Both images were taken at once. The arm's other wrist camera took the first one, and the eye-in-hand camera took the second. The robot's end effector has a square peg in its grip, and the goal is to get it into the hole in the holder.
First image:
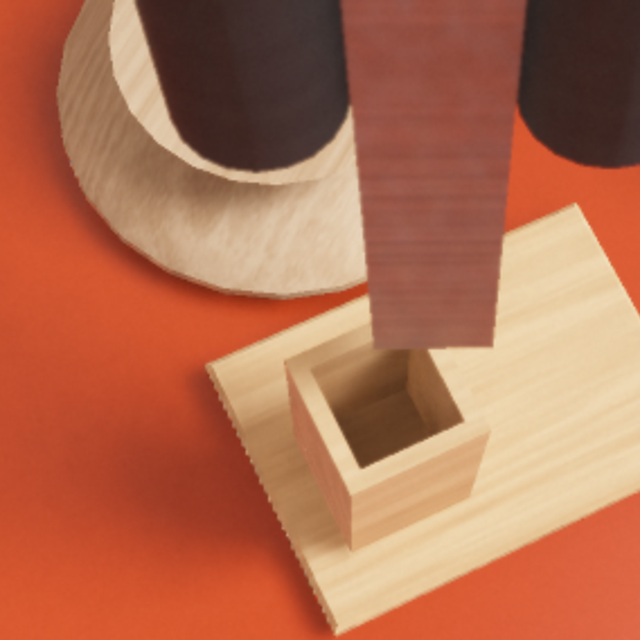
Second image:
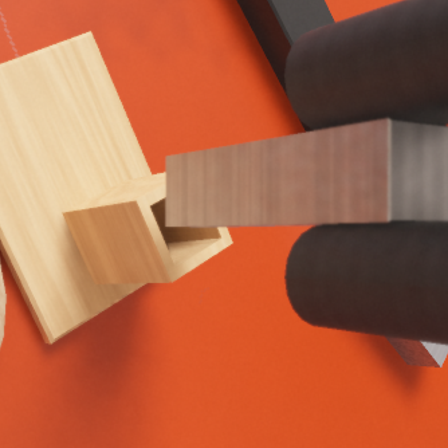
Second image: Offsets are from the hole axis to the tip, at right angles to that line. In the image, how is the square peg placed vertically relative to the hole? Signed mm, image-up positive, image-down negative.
+4.9 mm
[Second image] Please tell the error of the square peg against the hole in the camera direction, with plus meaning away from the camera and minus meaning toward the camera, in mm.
-5.6 mm
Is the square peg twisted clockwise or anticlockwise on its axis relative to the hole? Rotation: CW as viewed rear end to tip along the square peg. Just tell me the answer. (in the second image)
clockwise
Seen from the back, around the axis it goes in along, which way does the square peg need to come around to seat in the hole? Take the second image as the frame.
Counterclockwise
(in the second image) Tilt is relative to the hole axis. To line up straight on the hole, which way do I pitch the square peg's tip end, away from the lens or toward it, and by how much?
Toward the lens, 5.7°
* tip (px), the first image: (432,296)
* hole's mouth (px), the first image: (387,395)
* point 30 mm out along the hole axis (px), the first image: (396,270)
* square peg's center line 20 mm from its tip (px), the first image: (432,176)
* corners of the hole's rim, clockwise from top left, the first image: (309,368), (413,322), (465,421), (360,470)
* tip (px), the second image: (194,192)
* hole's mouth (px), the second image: (186,222)
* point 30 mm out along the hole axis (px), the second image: (307,208)
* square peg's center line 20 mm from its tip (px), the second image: (269,186)
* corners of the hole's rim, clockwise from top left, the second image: (149,206), (197,179), (221,238), (175,267)
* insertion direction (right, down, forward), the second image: [-0.63, 0.06, 0.78]
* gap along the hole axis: 10.7 mm
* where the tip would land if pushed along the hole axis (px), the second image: (157,198)
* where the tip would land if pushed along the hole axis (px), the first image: (426,338)
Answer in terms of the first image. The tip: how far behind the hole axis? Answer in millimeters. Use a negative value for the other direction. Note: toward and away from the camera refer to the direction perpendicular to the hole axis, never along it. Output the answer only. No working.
6.6
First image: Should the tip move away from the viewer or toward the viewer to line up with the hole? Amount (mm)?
6.6 mm toward
